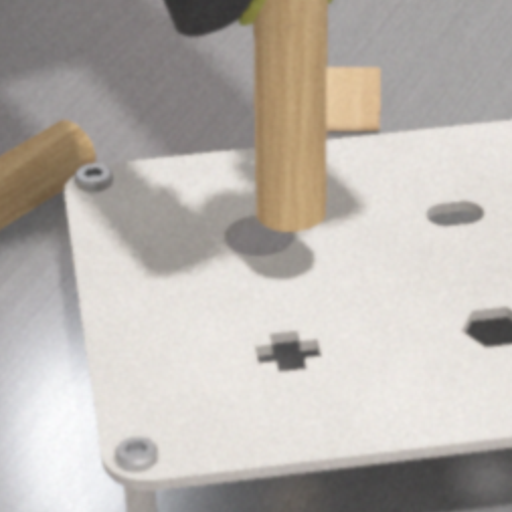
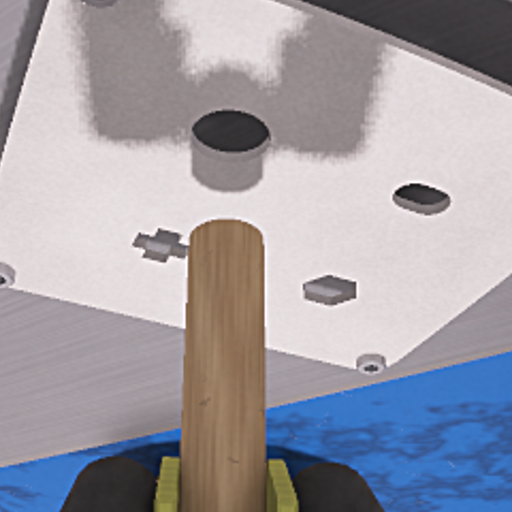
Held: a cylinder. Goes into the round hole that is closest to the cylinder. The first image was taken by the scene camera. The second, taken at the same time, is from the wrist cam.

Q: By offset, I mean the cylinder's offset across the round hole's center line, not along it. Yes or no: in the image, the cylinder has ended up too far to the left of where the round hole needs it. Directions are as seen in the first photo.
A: No
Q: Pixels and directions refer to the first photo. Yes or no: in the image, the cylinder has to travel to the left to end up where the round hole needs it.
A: Yes
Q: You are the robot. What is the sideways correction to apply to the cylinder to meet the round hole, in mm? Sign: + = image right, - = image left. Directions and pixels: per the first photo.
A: -6 mm
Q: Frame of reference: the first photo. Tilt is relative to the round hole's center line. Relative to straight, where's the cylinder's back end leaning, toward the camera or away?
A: It's leaning away from the camera.
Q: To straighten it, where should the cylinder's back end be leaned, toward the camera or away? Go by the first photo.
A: It should be leaned toward the camera.
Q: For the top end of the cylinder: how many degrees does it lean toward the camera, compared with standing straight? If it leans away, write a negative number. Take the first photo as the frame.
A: -2°
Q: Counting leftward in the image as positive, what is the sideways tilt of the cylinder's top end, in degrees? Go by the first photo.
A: -2°
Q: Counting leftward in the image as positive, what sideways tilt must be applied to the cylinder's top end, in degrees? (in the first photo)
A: 2°
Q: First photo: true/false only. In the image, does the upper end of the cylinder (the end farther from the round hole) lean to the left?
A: false
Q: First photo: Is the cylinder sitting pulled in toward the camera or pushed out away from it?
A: Pulled in toward the camera, 10 mm.
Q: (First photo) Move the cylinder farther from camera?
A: Yes
